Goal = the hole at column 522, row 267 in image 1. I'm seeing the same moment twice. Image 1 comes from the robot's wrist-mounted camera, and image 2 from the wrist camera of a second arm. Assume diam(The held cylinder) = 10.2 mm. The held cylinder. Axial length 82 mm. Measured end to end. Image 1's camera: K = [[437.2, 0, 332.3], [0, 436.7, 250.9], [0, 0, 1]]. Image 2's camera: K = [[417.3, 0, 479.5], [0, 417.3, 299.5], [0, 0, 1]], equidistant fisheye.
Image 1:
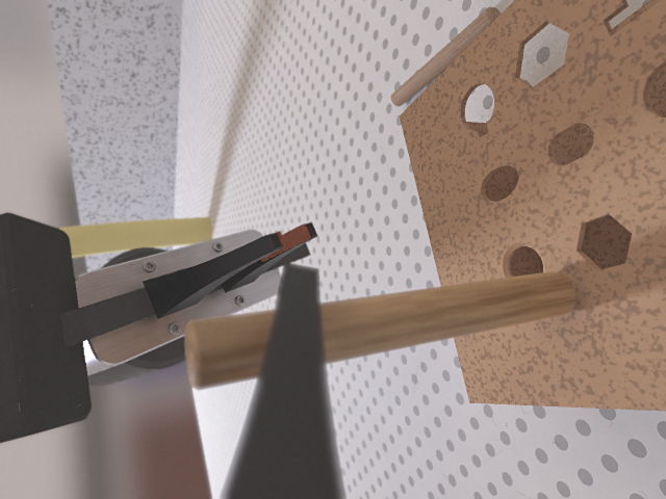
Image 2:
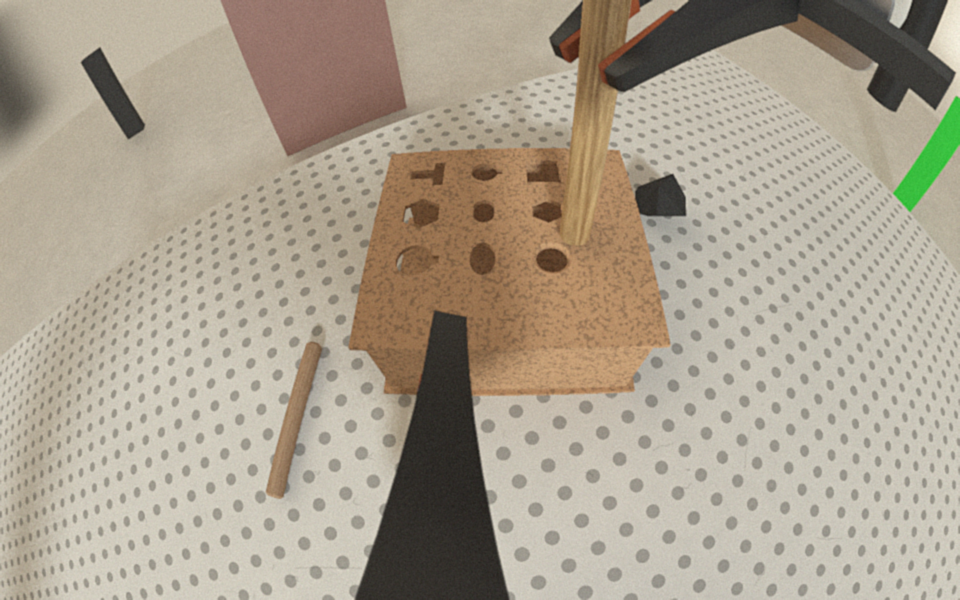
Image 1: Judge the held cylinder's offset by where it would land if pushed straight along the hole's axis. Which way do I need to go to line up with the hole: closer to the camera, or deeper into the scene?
Deeper into the scene.
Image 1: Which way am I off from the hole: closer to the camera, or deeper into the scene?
Closer to the camera.
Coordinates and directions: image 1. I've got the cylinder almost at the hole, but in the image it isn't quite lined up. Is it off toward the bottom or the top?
bottom
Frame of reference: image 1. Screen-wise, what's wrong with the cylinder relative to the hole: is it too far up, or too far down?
It's too far down on the screen.
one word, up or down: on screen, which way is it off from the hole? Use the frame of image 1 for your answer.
down
